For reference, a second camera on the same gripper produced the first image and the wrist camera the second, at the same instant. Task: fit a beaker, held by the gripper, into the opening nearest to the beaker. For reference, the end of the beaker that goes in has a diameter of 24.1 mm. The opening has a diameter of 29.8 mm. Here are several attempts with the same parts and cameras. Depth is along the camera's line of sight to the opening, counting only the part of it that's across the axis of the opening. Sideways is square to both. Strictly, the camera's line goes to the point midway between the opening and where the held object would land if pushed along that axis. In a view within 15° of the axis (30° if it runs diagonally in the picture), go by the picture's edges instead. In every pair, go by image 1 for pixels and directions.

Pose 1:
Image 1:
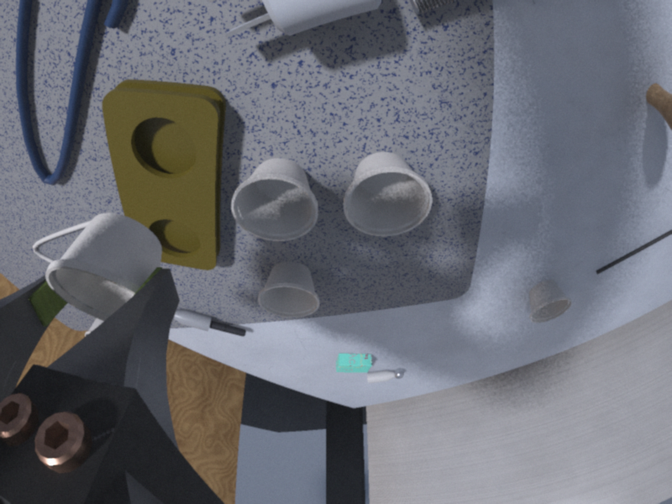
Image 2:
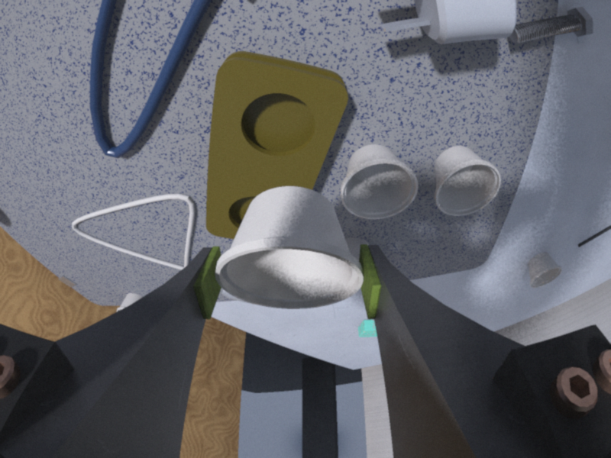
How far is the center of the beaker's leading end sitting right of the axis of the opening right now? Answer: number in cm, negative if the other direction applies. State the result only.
0.47
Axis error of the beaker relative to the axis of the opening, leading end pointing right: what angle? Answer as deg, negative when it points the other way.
-3
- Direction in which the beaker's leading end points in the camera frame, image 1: [0.00, -0.82, 0.57]

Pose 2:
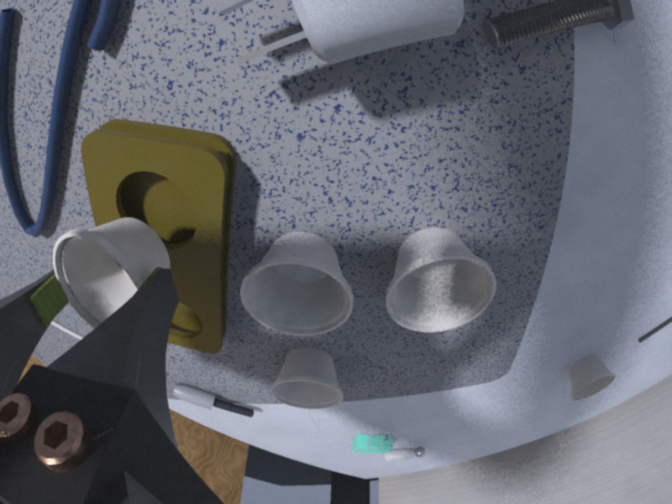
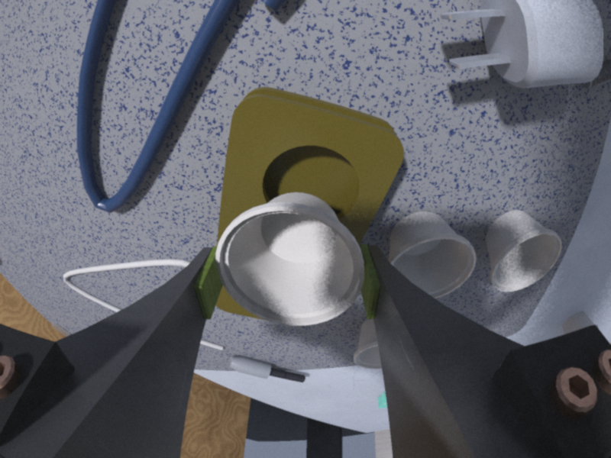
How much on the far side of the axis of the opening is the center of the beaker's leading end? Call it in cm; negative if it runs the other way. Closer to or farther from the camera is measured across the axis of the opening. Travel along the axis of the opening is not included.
0.71
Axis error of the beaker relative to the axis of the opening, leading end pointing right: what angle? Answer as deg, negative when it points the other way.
11
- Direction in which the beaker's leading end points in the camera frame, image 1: [0.10, -0.50, 0.86]

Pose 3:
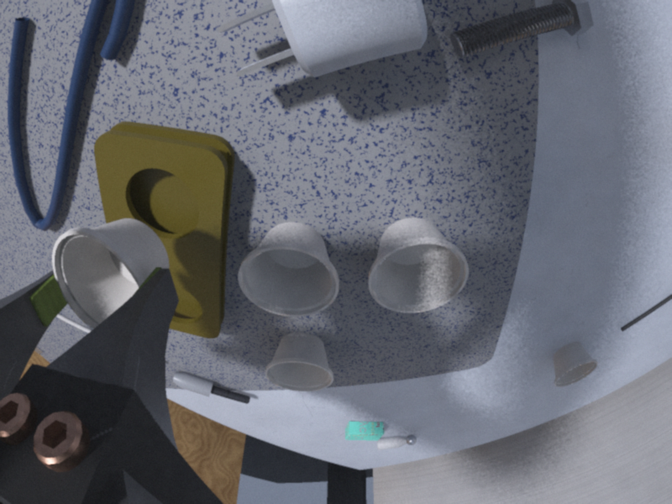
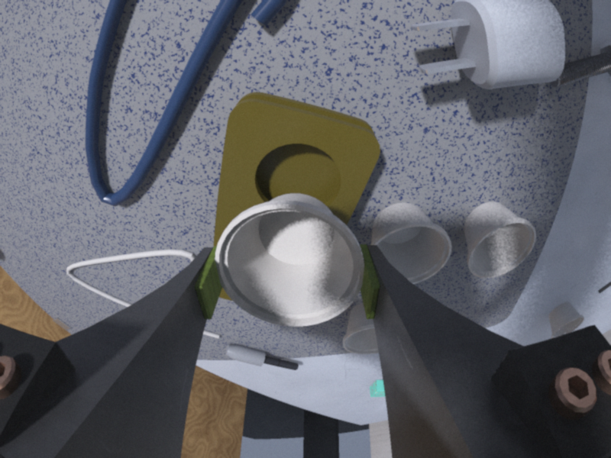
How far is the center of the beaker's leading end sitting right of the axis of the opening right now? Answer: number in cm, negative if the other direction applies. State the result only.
0.25
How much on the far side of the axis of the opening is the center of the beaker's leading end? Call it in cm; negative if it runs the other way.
0.18
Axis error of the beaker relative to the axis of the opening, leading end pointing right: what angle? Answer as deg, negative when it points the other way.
12
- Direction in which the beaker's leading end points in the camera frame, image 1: [0.07, -0.47, 0.88]

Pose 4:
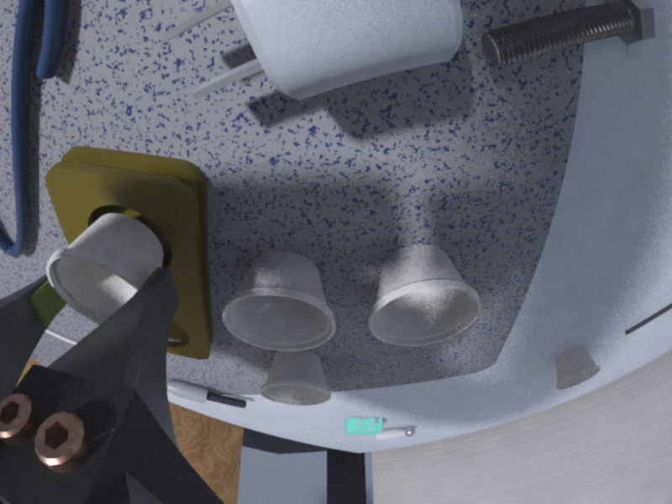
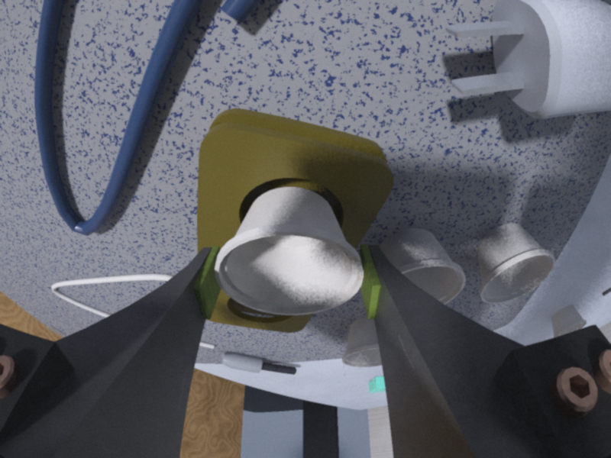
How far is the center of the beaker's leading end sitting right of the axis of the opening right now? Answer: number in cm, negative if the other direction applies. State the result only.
0.00
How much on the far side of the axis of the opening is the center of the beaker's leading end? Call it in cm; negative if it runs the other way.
0.00
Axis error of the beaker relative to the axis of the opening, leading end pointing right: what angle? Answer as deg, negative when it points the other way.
0
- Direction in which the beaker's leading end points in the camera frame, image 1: [0.00, -0.73, 0.68]

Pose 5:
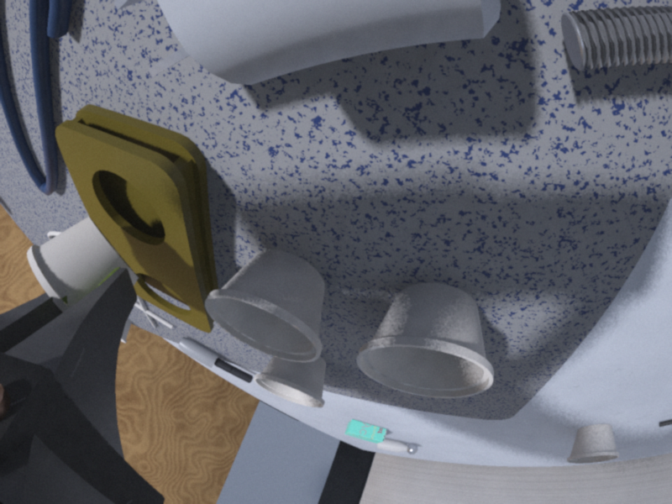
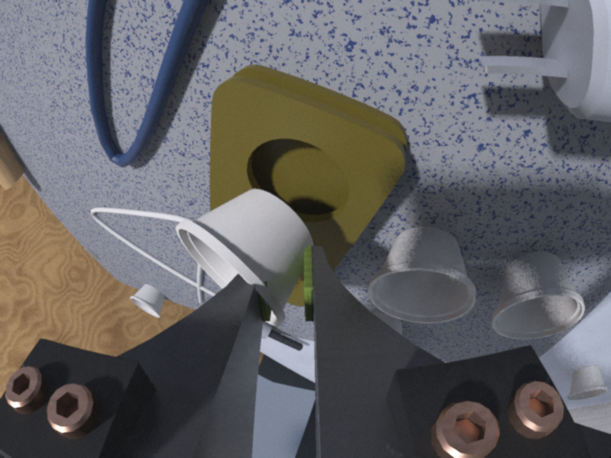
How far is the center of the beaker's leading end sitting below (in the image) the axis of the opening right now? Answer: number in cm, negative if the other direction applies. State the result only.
0.42
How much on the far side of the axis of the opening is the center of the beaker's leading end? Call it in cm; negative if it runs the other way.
0.59
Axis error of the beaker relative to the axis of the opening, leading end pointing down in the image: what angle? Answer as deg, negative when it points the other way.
8
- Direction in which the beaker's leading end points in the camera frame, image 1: [0.60, -0.66, 0.45]
